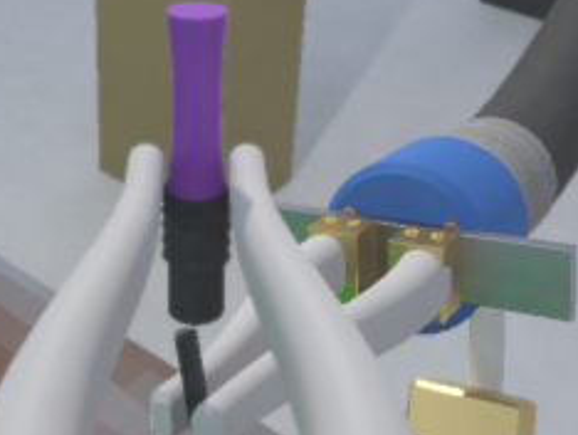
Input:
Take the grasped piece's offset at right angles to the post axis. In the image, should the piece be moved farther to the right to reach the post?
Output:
No
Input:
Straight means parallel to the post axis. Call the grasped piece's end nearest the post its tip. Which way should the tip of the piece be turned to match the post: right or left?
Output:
Right
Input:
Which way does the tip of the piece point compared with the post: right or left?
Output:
Left
